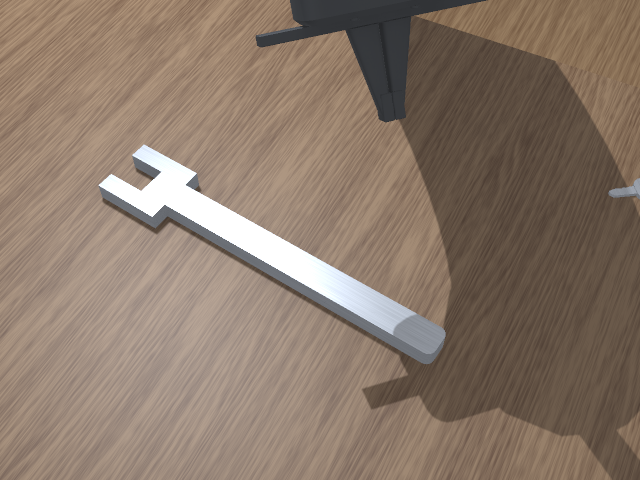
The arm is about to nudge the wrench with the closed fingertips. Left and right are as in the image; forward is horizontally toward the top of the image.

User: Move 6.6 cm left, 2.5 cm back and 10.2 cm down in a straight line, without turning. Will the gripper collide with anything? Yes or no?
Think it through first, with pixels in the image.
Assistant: Path of the gripper's tip: (392, 118) to (280, 259)
Height above the table: 14.3 cm to 4.1 cm
Nothing is in the way.
Answer: No
